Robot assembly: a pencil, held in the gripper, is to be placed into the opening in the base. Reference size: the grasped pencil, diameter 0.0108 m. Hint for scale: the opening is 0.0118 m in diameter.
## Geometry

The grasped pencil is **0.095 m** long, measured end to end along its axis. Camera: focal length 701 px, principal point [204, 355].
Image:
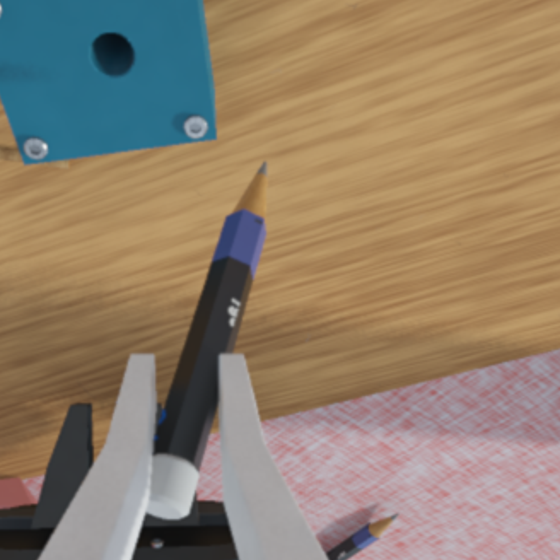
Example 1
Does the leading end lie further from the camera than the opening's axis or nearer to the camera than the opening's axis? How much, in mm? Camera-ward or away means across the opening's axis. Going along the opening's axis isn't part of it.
14.1 mm further
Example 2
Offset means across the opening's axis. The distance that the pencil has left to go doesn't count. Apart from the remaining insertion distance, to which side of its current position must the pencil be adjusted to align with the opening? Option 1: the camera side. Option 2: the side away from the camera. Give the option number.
1
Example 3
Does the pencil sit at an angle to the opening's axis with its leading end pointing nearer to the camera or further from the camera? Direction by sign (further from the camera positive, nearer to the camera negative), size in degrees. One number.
-14
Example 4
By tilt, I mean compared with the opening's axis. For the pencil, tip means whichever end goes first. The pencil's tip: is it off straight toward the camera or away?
Toward, by 14°.
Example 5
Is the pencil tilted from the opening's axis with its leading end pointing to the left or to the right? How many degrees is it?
15° right
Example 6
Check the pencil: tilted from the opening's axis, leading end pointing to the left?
No
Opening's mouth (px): [112, 55]
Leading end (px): [265, 163]
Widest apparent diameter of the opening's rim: 46 px
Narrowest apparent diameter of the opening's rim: 42 px
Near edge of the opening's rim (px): [110, 32]
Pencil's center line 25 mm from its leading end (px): [243, 235]
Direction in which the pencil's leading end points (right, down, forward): [0.25, -0.83, 0.50]
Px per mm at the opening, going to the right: 3.7
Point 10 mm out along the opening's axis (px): [108, 71]
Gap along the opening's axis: 29.2 mm
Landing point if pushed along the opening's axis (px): [258, 109]
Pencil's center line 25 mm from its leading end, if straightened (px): [272, 219]
